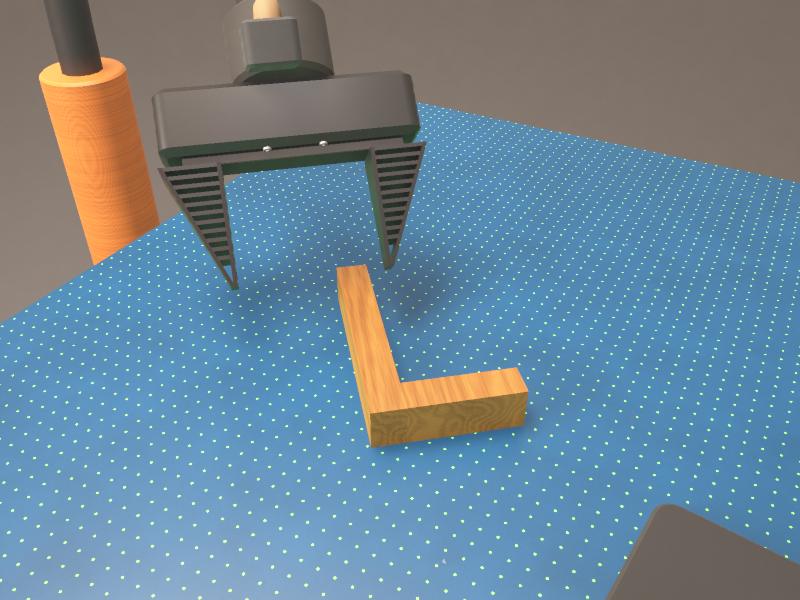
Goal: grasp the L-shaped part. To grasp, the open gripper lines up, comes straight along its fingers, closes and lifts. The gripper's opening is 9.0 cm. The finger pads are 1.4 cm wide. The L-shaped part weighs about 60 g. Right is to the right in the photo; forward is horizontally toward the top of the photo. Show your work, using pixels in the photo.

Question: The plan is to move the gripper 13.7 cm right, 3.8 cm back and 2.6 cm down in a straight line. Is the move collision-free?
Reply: Path of the gripper's tip: (313, 277) to (543, 352)
Height above the table: 4.1 cm to 1.5 cm
After 7.1 cm, a finger hits the L-shaped part at (350, 325).
Answer: No
